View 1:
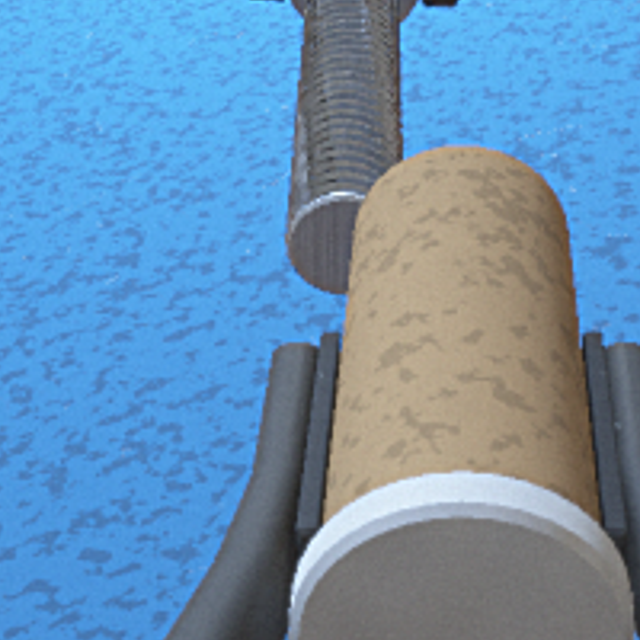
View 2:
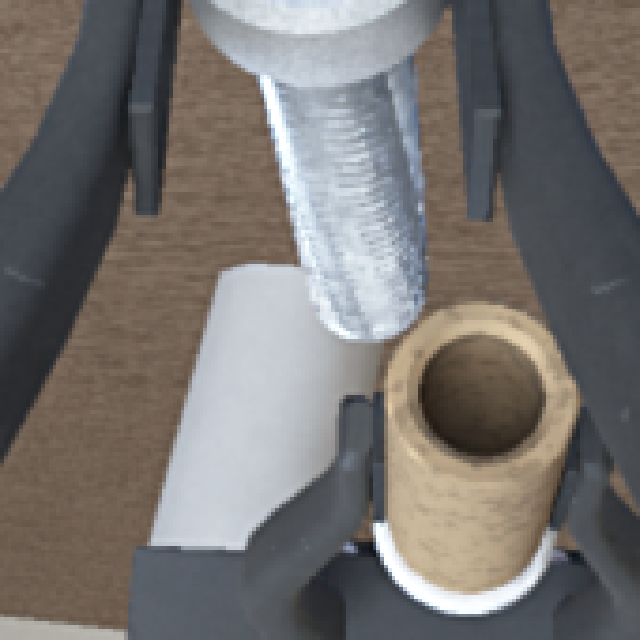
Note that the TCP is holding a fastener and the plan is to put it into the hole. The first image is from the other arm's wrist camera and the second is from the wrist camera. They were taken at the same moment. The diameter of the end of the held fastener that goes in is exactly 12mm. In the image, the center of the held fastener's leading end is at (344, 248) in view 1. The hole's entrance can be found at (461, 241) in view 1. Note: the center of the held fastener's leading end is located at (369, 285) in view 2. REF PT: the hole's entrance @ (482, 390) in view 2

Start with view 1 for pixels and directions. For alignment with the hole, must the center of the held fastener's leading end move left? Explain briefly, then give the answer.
Tip at (344, 248), hole at (461, 241)
Gap along the axis ≈ 10.9 mm
Pushed straight in, it lands at (338, 306)
Its miss has a component of 119.4 px left
Scale that way ≈ 10.93 px/mm
Offset = 119.4 / 10.93 = 10.9 mm
So: no

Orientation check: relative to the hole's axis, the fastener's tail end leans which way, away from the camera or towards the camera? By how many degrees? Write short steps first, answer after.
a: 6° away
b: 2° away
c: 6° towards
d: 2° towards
Tip at (344, 248)
50 mm back along its center line: (351, 34)
If it were straight, that would be at (367, 47)
The difference has a component of 12.3 px towards the camera
At about 7.75 px/mm, that's 12.3 / 7.75 = 1.6 mm
Its tail end leans asin(1.6 / 50) = 2° that way, so its tip points away from the camera
So: d

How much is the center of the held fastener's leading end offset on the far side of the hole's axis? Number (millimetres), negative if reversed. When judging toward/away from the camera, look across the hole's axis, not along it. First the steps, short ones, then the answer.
View 1: tip at (344, 248), hole at (461, 241)
View 2: tip at (369, 285), hole at (482, 390)
Let g be the gap along the axis, d the offset away from view 1's camera, and s the offset to the right in view 1
s ≈ -10.9 mm
In view 1 it looks -0.7 mm out along the axis: 0.48 g - 0.87 d - 0.06 s = -0.7
In view 2 it looks 8.4 mm out along the axis: 0.3 g + 0.93 d + 0.19 s = 8.4
Solving: g = 11.1 mm, d = 7.7 mm
So: 7.7
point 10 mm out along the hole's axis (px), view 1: (461, 190)
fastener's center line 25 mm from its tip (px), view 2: (355, 194)
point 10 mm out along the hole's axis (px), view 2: (486, 359)
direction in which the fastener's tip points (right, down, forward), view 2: [0.10, 0.45, 0.89]
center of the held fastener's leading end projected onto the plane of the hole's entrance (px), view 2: (370, 322)

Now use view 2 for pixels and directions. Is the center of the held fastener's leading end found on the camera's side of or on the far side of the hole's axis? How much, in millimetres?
6.5 mm to the far side
